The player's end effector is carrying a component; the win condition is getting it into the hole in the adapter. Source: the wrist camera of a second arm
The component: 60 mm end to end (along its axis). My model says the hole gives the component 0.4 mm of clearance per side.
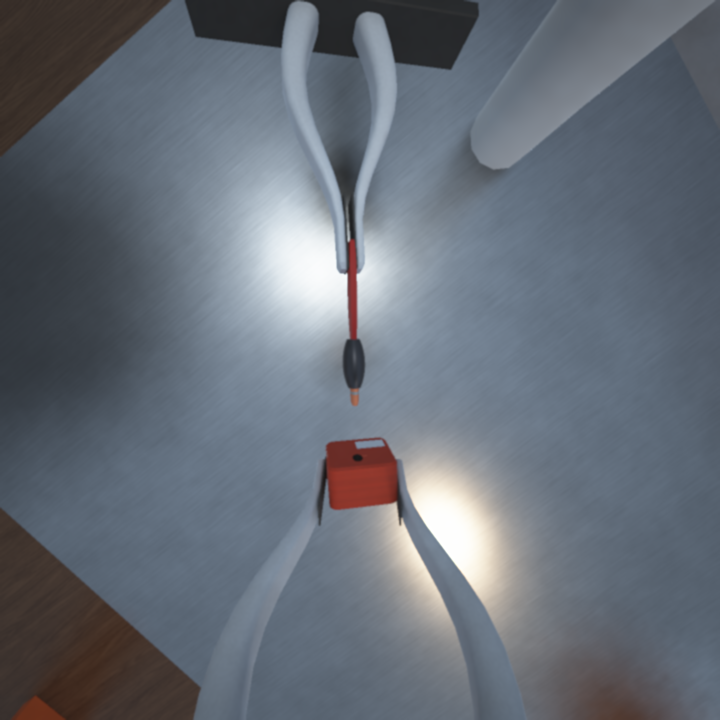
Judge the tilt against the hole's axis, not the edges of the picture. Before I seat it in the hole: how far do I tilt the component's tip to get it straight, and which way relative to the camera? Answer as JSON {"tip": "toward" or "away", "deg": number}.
{"tip": "away", "deg": 3}

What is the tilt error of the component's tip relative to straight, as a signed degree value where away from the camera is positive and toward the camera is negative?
-3°

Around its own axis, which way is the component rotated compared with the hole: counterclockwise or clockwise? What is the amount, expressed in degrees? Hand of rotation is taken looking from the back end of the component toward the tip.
Hard to tell from this view: probably between 16 degrees clockwise and 17 degrees counterclockwise. A closer look or another angle would help.

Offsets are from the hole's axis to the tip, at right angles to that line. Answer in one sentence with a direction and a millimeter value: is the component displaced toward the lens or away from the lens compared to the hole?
It is displaced 3.1 mm away from the lens.

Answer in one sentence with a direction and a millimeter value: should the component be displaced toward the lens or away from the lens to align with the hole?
It should be displaced 3.1 mm toward the lens.

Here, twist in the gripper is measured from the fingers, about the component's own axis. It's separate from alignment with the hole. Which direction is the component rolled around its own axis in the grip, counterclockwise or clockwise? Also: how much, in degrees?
Can't tell exactly from this view: somewhere between 27 degrees clockwise and 6 degrees counterclockwise. A closer look or another angle would help.
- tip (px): [354, 404]
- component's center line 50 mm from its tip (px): [351, 270]
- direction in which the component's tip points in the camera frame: [0.02, 0.99, 0.11]
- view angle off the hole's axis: 64 degrees
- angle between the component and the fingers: 8 degrees
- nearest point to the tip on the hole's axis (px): [355, 407]
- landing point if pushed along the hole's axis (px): [356, 454]
